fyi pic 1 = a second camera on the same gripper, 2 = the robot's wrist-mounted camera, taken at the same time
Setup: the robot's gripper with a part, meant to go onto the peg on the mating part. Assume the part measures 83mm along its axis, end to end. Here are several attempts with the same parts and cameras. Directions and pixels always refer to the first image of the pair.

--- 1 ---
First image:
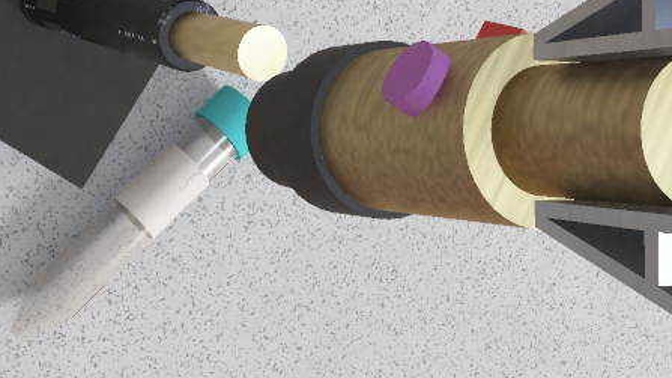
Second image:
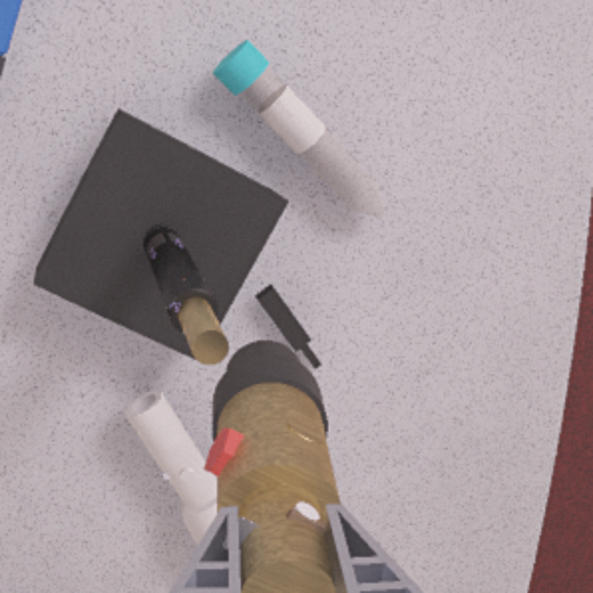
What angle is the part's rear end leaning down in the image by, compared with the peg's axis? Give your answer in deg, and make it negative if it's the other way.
-9.2
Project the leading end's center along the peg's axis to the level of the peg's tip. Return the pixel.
(248, 111)

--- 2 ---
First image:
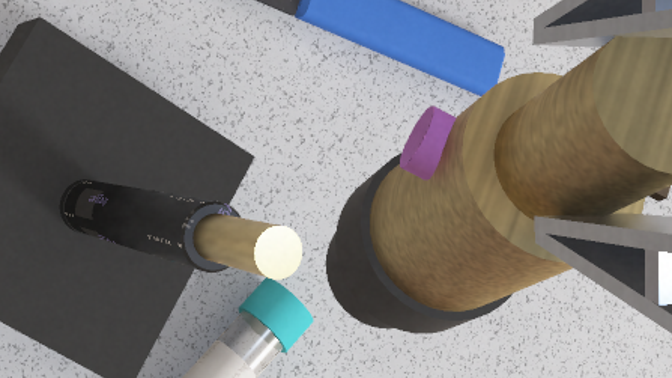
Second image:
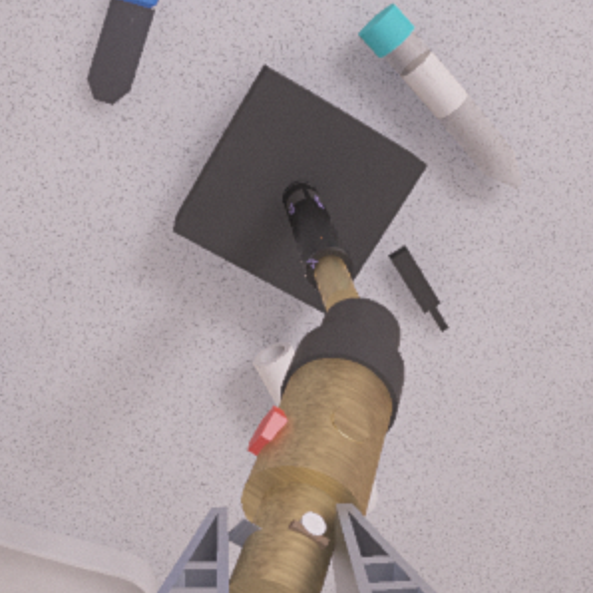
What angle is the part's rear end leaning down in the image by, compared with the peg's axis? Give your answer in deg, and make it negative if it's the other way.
-15.3
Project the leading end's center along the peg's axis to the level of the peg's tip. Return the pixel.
(300, 250)

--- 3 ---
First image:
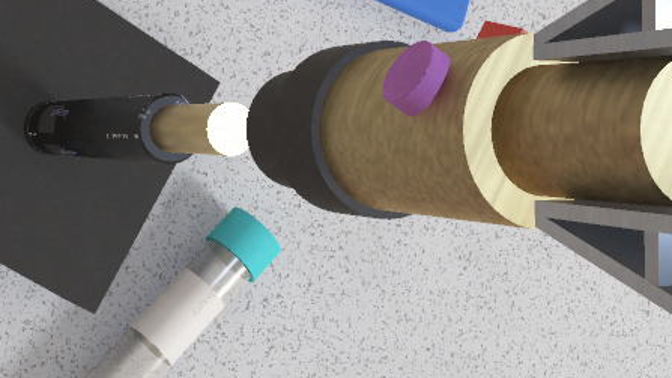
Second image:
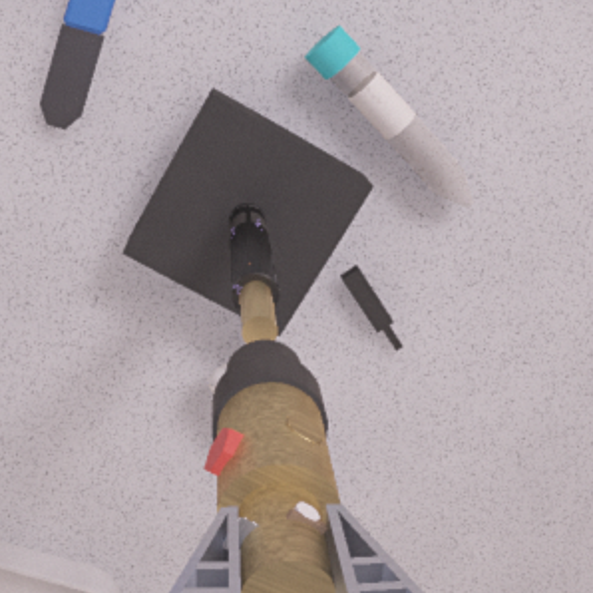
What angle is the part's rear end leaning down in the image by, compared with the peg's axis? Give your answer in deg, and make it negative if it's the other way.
0.0
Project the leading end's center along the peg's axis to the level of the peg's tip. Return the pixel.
(230, 128)
